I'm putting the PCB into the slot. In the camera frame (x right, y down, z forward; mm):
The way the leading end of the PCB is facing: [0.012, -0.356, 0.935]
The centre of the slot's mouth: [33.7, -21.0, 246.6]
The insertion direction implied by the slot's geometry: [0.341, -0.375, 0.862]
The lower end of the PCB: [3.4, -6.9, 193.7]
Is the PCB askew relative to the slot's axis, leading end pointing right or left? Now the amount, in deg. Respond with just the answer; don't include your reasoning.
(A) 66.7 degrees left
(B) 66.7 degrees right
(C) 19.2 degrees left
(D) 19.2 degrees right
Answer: C
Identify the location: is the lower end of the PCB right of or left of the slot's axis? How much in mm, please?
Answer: left, 10 mm
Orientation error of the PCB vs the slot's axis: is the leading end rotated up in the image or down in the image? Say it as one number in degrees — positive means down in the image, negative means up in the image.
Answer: 2.6
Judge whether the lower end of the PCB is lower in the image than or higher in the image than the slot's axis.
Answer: higher
